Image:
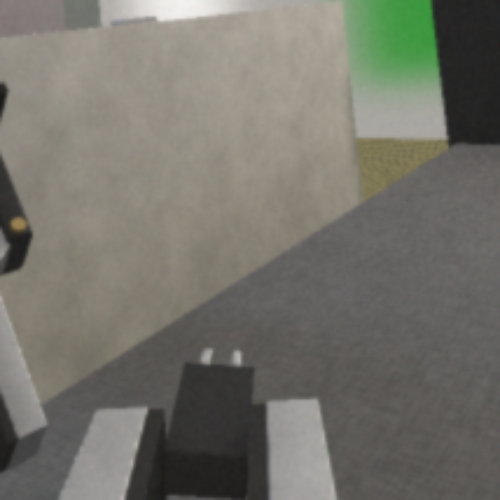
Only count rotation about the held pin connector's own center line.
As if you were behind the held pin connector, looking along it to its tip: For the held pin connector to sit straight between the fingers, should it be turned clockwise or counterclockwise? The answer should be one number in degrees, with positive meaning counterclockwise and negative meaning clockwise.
5.7
